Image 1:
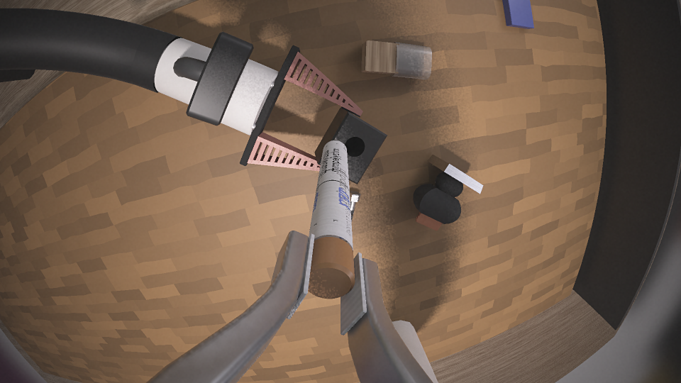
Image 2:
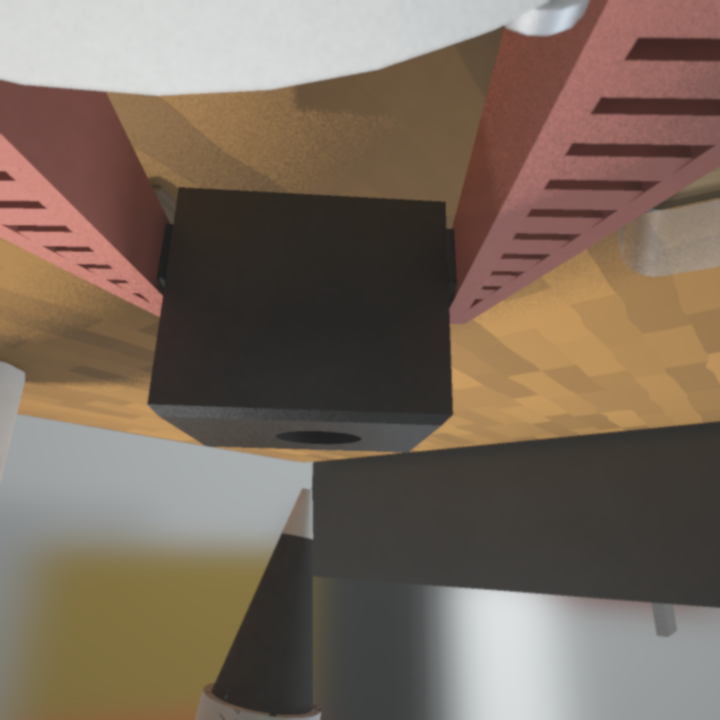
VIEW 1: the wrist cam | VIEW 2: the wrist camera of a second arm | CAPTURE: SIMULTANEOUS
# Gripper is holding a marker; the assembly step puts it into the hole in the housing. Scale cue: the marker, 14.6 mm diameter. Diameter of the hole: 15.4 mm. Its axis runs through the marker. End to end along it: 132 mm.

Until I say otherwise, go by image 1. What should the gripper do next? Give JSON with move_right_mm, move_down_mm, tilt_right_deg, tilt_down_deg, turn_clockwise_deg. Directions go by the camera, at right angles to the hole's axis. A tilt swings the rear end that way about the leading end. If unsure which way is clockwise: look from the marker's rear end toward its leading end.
{"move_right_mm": 15.7, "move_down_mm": 7.9, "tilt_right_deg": 9, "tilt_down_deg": -6, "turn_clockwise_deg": 0}
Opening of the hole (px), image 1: (354, 146)
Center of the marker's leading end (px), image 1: (335, 139)
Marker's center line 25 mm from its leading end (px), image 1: (334, 151)
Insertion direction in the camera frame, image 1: [-0.15, -0.37, 0.92]
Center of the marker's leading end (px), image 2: (307, 489)
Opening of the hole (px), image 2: (318, 438)
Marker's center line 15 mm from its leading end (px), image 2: (282, 605)
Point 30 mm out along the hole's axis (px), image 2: (310, 623)
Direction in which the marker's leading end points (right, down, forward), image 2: [0.18, -0.91, 0.38]
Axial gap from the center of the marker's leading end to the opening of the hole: 9.9 mm
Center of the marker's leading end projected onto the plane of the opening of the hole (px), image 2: (310, 419)
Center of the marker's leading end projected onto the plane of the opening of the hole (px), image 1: (333, 137)
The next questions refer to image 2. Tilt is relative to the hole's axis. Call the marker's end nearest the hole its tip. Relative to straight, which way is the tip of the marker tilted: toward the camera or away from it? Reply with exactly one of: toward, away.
away
